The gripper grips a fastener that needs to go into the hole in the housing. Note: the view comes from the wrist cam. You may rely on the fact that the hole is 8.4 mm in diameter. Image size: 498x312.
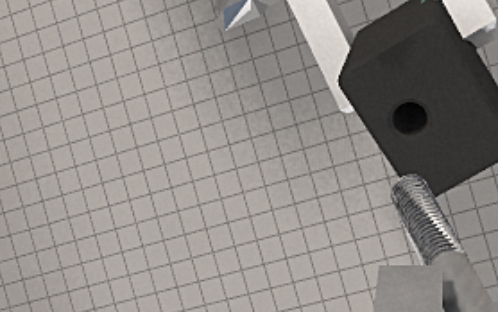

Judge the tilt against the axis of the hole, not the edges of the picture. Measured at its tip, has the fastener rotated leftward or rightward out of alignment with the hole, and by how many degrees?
Leftward, 17°

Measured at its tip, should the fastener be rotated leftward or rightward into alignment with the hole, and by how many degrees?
Rightward, 17°

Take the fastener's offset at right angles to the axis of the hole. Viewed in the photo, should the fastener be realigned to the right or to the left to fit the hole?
Left

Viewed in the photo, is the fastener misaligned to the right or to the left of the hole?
Right

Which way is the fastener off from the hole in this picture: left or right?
right

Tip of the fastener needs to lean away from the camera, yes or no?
Yes

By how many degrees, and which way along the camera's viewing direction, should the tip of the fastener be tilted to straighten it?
6° away from the camera

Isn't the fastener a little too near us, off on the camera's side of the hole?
No
